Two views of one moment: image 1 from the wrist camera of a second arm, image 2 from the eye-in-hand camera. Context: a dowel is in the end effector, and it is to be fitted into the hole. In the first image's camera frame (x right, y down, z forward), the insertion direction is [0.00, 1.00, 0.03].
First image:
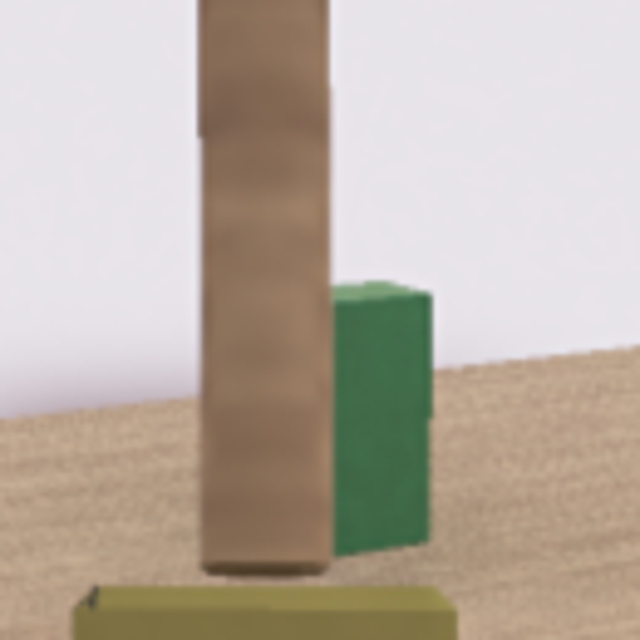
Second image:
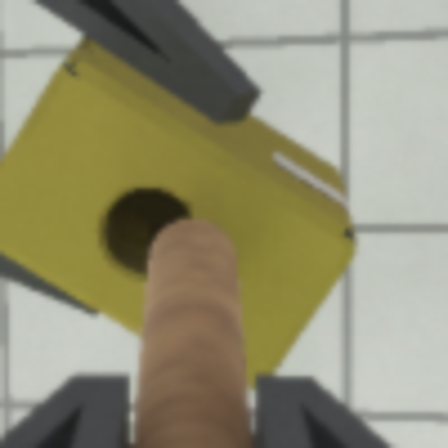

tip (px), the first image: (265, 573)
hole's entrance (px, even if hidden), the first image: (271, 592)
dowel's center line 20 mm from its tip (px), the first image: (264, 273)
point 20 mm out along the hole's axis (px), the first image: (272, 275)
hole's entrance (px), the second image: (148, 232)
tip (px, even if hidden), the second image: (192, 259)
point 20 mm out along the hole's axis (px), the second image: (133, 287)
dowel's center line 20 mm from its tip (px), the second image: (192, 322)
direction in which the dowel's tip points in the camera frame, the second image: [0.01, -0.31, 0.95]
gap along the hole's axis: 0.0014 m
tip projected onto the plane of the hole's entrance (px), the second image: (193, 256)
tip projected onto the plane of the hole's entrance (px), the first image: (265, 594)

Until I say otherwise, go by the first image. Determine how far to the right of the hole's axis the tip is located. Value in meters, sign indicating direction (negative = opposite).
-0.0004

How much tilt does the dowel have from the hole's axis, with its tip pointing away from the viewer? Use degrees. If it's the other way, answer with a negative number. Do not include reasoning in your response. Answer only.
-2

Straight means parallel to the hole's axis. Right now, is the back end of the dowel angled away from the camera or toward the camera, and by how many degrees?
Away from the camera, 2 degrees

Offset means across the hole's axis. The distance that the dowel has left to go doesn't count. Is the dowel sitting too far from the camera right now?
Yes

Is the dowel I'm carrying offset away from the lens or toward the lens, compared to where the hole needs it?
It's offset away from the lens.

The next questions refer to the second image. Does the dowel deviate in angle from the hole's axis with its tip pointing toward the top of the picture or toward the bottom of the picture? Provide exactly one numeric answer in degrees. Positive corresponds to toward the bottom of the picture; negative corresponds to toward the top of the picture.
-1
